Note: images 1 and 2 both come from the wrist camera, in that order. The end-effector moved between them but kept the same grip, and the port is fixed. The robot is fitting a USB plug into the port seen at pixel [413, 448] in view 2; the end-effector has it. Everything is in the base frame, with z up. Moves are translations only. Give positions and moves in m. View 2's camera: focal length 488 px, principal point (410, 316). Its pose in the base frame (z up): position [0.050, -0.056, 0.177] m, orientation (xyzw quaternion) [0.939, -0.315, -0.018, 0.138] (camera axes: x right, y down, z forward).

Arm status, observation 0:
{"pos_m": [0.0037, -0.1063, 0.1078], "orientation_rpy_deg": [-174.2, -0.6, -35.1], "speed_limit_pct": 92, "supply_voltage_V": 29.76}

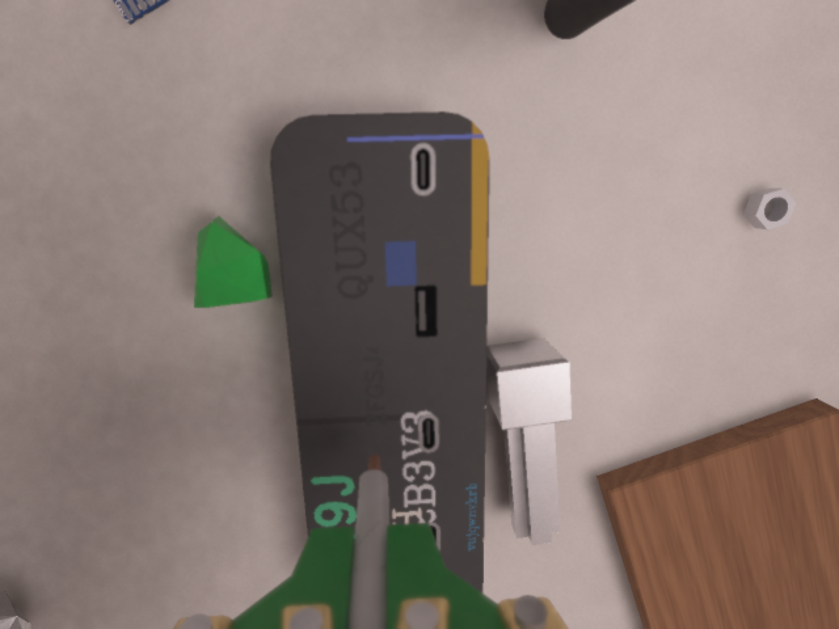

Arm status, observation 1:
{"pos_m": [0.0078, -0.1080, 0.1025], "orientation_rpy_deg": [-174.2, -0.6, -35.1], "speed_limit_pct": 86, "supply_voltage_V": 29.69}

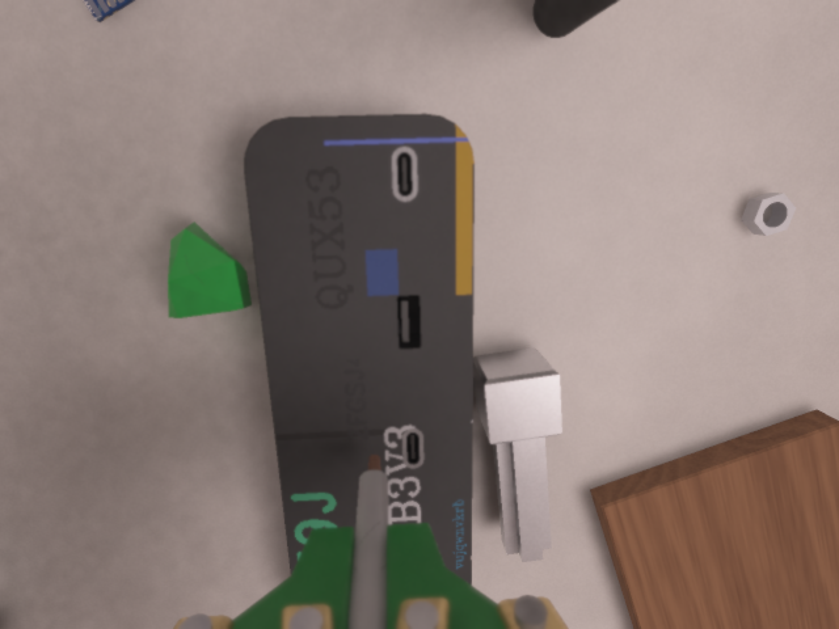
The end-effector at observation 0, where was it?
[0.0037, -0.1063, 0.1078]

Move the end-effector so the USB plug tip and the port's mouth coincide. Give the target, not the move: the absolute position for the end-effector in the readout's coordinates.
[0.0148, -0.1138, 0.0935]

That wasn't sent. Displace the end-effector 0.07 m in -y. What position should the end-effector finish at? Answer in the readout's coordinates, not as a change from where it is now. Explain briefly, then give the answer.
Now at [0.0078, -0.1080, 0.1025]
Move by [0.0000, -0.0700, 0.0000]
x: 0.0078 + 0.0000 = 0.0078
y: -0.1080 - 0.0700 = -0.1780
z: 0.1025 + 0.0000 = 0.1025
Final answer: [0.0078, -0.1780, 0.1025]
